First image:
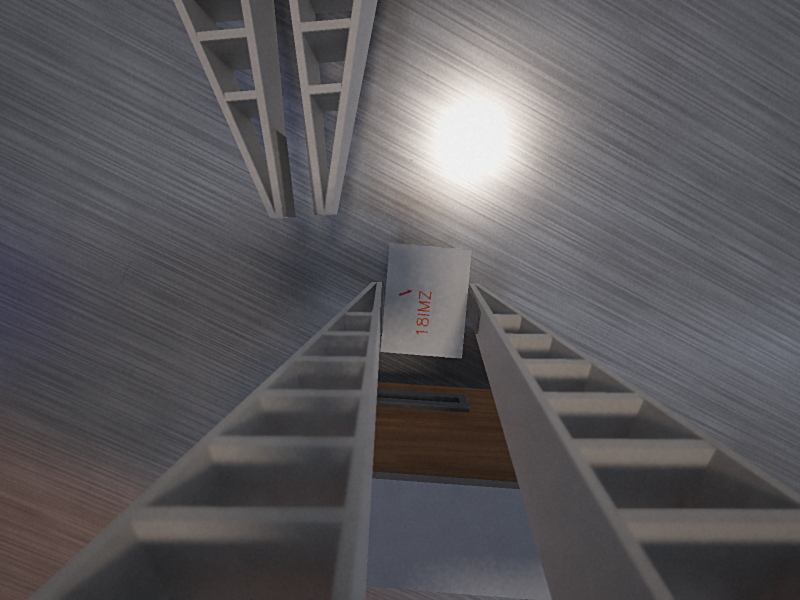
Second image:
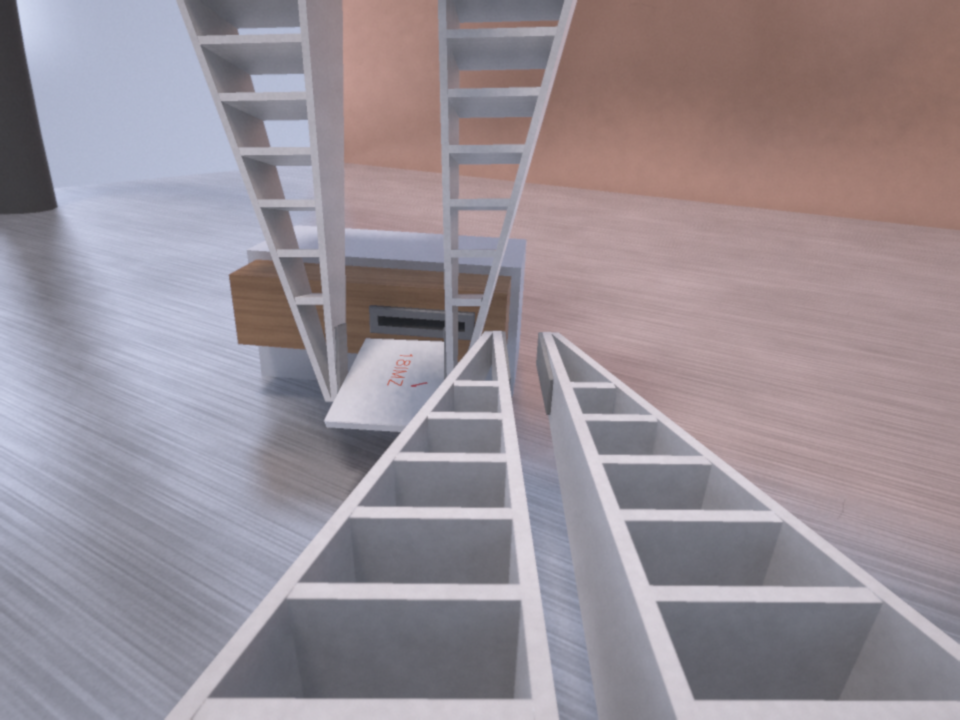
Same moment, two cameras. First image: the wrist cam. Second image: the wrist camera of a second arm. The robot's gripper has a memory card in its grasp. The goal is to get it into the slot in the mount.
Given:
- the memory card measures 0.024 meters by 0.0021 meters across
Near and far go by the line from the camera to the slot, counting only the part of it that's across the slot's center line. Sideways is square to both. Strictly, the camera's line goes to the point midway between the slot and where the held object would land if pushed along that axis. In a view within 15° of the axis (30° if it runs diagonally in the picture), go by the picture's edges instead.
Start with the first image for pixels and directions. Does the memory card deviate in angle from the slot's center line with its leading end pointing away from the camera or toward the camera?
toward

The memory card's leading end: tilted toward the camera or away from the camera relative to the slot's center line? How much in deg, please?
toward, 14°

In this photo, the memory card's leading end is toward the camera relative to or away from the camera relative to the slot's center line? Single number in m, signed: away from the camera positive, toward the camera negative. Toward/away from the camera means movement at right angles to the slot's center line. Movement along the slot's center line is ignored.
+0.0004

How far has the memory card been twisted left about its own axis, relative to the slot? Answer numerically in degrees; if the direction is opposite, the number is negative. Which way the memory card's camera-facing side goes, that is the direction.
-3

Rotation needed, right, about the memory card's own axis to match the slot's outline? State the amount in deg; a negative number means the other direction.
-3

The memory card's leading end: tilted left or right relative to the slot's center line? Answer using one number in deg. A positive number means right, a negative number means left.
-1

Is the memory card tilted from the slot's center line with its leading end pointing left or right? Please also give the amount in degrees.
left, 1°
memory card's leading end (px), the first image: (420, 354)
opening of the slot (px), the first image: (418, 397)
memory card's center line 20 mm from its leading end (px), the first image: (426, 287)
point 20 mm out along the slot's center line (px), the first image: (423, 335)
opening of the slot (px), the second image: (421, 323)
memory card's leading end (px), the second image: (411, 343)
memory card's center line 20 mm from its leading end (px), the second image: (391, 392)
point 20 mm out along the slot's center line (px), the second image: (405, 351)
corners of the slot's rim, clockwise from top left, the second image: (377, 315), (465, 322), (464, 332), (377, 325)
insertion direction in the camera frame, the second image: [0.11, -0.40, 0.91]
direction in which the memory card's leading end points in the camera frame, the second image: [0.14, -0.60, 0.79]
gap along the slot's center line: 0.0138 m
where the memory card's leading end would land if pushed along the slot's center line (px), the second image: (421, 325)
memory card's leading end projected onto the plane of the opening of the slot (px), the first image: (417, 396)

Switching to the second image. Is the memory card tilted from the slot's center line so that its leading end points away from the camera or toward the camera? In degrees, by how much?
toward, 13°
